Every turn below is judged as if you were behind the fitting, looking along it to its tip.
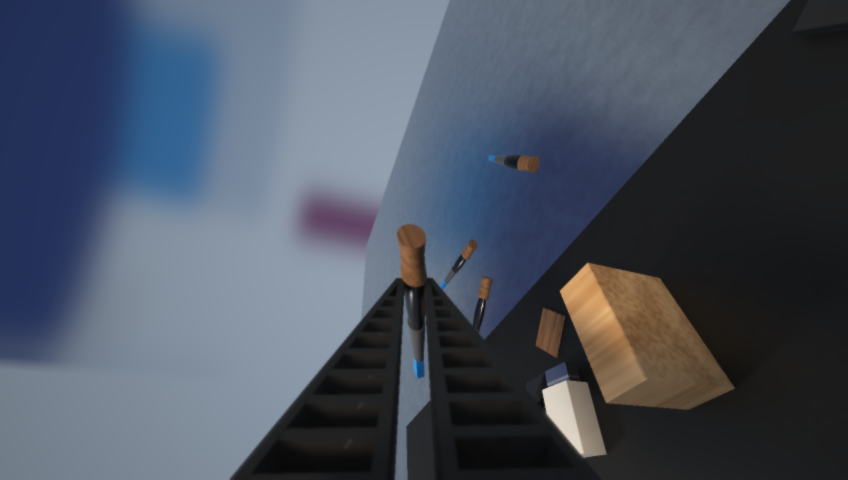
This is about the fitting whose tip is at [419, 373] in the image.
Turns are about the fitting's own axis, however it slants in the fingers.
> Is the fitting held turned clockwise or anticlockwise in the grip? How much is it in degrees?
17° anticlockwise
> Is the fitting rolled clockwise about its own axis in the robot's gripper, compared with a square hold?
no
